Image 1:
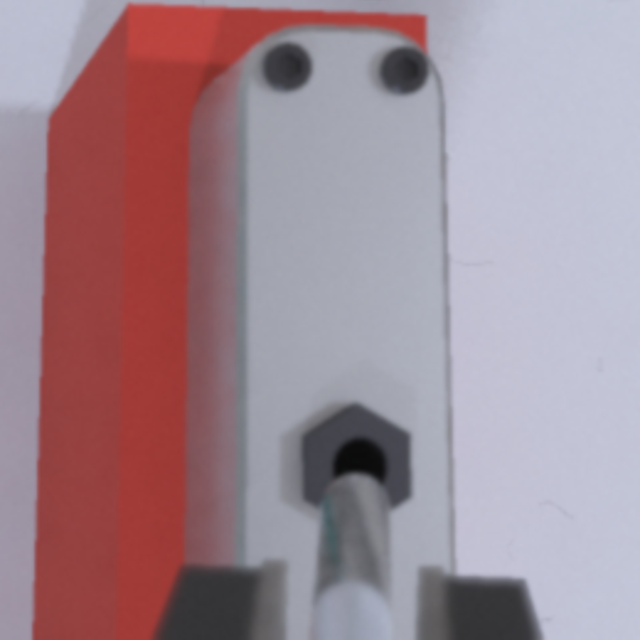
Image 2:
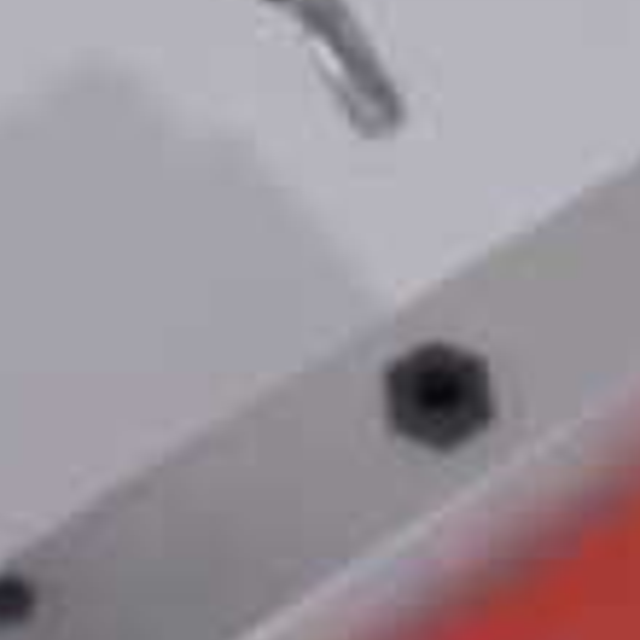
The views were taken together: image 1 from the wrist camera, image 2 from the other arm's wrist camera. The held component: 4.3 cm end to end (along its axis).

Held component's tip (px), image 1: [355, 507]
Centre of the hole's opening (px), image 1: [360, 467]
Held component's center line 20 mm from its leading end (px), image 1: [351, 607]
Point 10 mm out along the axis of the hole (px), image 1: [385, 472]
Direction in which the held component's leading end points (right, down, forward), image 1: [0.00, -0.04, 1.00]
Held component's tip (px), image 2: [381, 118]
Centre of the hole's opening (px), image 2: [439, 389]
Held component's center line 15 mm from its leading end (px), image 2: [325, 28]
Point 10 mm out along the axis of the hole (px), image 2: [442, 344]
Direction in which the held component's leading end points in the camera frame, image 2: [0.30, 0.53, 0.79]
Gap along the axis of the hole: 40.2 mm
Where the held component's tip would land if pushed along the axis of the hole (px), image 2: [374, 325]
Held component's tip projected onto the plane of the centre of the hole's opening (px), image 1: [259, 477]
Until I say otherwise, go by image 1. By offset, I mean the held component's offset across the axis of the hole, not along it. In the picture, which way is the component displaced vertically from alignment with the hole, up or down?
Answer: Down
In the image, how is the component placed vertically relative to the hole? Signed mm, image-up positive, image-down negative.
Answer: -0.9 mm
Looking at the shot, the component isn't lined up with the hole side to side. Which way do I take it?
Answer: Right
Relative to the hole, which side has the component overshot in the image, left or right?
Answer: Left
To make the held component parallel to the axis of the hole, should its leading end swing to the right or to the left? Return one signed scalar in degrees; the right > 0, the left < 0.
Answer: -15
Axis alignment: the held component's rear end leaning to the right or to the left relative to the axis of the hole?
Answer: Left
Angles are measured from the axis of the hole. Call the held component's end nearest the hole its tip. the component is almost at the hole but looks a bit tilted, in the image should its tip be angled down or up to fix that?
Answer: its tip should be angled down.
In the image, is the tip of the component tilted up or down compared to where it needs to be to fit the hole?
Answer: up
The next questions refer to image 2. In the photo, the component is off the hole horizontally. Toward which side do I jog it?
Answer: The right side
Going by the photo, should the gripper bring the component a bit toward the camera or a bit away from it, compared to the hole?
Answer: A bit toward the camera, 8.1 mm.
